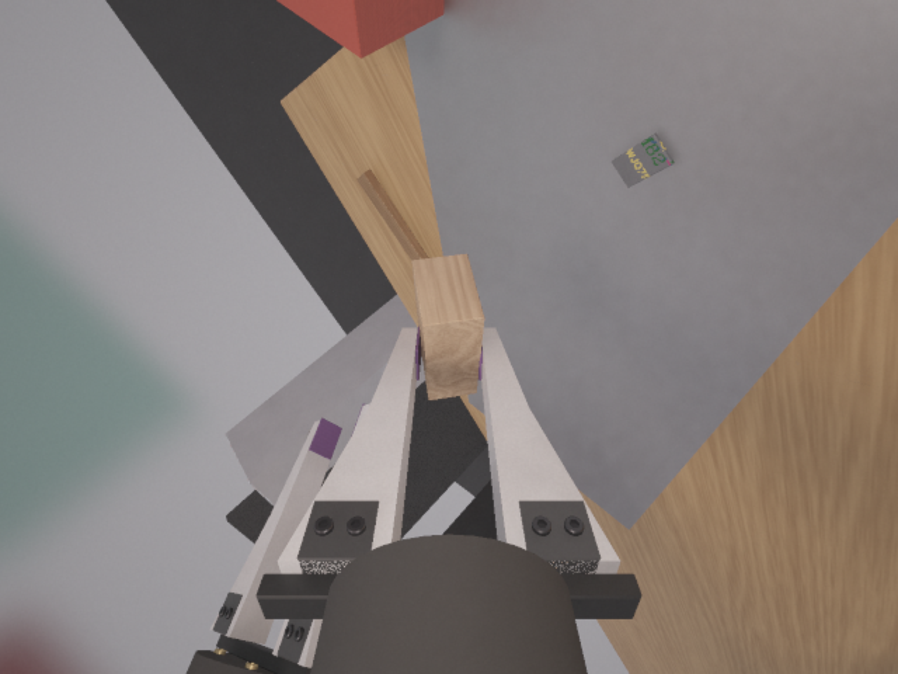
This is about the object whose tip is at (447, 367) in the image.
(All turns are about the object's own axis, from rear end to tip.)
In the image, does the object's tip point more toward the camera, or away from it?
Away
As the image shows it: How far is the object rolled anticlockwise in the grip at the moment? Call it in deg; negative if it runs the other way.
10
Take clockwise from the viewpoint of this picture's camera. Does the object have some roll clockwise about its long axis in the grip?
No
